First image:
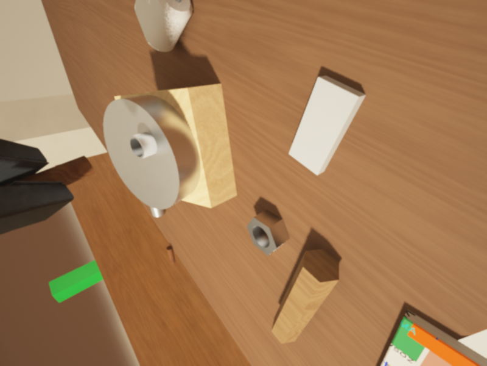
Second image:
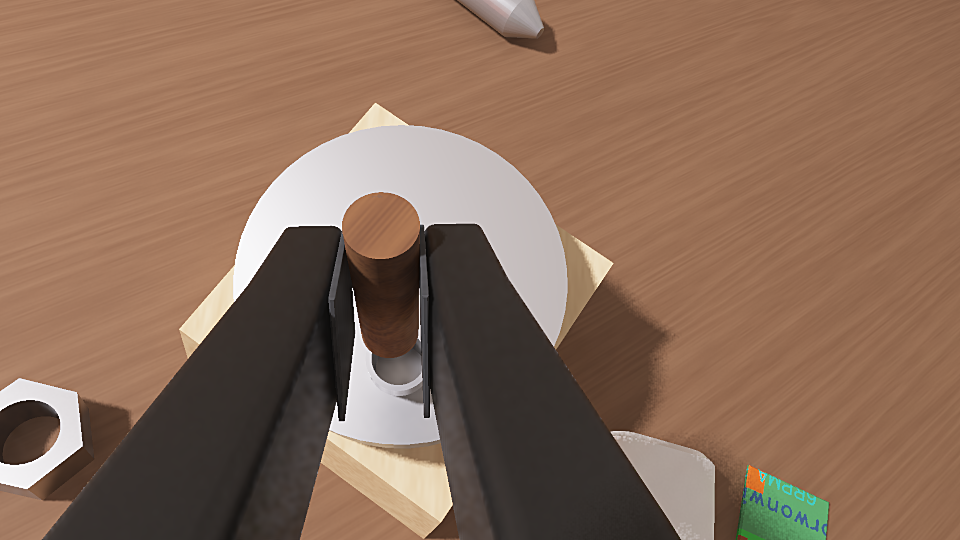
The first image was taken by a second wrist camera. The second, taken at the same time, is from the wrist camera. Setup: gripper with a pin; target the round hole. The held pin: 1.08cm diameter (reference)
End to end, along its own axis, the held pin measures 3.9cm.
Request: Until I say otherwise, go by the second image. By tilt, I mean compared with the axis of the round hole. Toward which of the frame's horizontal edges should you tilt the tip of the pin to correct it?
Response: Toward the top edge
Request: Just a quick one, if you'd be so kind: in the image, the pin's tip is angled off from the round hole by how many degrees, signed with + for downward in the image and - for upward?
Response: +10°
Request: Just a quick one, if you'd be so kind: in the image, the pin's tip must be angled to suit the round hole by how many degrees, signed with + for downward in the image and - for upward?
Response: -10°
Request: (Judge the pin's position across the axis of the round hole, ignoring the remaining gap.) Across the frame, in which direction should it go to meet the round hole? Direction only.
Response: right
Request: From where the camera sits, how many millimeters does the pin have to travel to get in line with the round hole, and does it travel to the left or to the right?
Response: 0.9 mm, to the right
